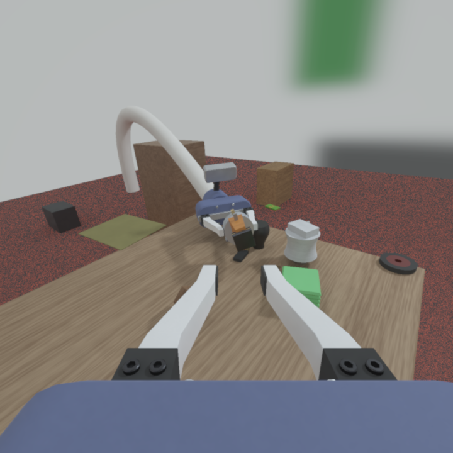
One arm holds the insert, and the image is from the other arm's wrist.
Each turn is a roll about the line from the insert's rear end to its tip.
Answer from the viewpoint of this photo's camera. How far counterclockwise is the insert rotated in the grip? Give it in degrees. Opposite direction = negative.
13

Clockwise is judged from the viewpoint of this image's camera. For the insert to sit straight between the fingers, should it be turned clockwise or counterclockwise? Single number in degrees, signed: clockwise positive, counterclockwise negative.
13

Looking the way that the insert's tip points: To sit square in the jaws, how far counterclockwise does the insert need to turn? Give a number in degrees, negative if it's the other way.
13
